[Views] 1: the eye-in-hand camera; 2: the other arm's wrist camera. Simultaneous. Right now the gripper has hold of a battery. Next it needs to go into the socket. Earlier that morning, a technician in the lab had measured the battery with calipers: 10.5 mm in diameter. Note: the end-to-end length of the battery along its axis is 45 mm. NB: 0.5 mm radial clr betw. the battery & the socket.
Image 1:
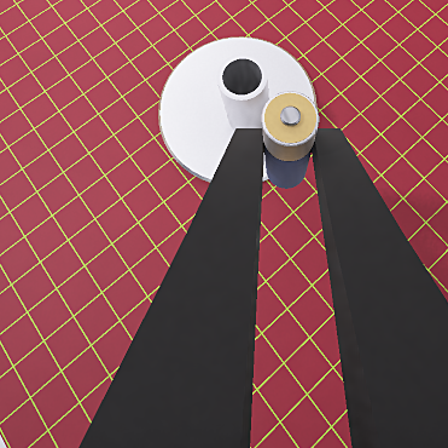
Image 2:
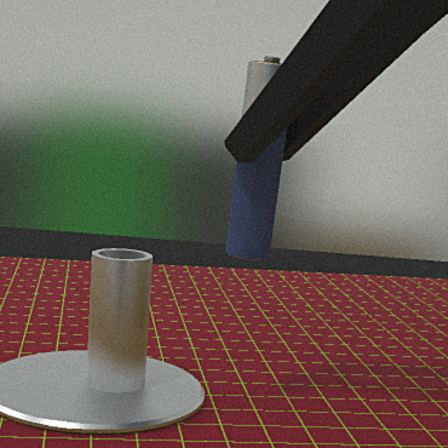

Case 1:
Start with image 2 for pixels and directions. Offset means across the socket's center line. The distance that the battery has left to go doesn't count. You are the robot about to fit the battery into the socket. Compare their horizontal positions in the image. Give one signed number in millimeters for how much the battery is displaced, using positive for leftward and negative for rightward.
-30 mm

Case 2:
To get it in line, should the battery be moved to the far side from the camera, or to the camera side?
To the far side from the camera, 5 mm.

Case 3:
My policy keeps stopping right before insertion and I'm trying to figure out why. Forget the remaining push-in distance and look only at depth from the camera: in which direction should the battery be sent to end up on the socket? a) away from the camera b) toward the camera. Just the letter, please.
a

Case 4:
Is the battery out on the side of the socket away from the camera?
No

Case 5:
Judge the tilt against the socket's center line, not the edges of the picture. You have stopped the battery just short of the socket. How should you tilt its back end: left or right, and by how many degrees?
Left, 2.0°

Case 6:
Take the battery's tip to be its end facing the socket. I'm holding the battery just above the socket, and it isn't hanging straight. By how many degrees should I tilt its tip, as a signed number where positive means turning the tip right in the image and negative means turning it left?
2.0°
